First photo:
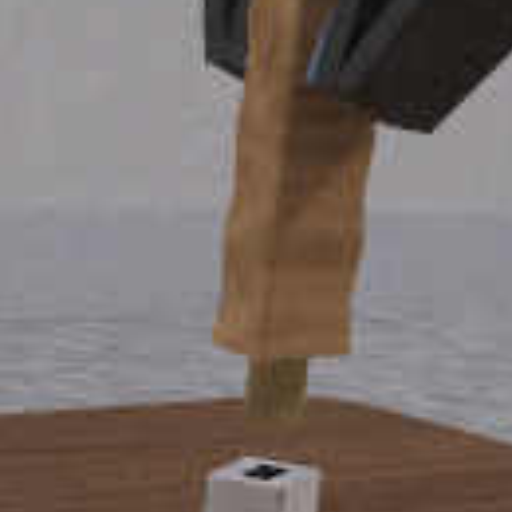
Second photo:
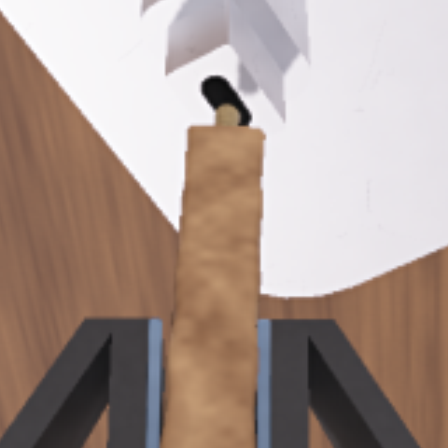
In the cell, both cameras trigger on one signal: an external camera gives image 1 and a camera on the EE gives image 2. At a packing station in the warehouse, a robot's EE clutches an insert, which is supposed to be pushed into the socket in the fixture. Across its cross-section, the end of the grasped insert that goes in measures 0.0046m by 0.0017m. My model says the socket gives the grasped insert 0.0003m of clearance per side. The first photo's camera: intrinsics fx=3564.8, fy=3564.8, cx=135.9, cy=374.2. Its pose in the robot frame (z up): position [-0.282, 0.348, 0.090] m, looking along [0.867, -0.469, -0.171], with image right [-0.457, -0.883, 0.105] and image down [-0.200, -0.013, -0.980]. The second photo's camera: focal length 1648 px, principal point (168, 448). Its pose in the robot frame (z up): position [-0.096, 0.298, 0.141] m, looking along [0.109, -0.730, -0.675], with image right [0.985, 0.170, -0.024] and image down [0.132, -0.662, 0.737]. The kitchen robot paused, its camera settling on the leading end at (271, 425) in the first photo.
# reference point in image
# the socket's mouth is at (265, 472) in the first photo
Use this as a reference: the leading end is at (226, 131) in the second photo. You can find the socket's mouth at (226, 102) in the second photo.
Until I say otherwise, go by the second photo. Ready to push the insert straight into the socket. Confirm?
Not yet. Roll the insert 34° counterclockwise, as seen from its tail end. Then slide it straight in.
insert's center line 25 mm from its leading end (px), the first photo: (315, 51)
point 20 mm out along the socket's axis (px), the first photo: (299, 174)
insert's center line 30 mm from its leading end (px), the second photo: (208, 438)
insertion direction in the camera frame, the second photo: [0.02, -0.74, 0.68]
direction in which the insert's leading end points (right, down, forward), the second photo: [0.06, -0.72, 0.69]
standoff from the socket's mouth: 3.2 mm
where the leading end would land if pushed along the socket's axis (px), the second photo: (226, 104)
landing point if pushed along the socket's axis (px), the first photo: (266, 472)
